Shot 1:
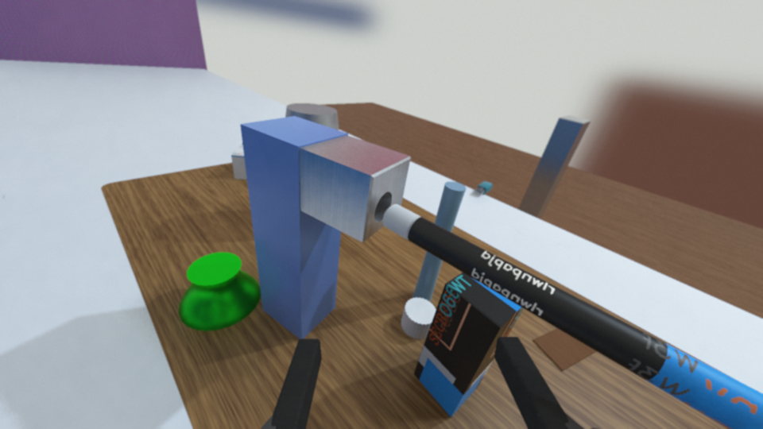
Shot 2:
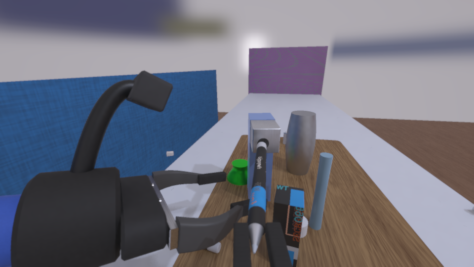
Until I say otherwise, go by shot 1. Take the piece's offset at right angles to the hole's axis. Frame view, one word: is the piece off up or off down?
down

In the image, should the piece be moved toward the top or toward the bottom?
Top

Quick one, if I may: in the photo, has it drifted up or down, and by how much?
Down, 2.1 mm

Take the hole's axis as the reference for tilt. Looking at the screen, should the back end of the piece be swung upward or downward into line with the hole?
upward

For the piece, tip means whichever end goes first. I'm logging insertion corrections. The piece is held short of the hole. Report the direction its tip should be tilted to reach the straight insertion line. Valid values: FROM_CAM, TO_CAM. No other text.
TO_CAM

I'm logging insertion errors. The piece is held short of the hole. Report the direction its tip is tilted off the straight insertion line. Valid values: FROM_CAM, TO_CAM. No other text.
FROM_CAM
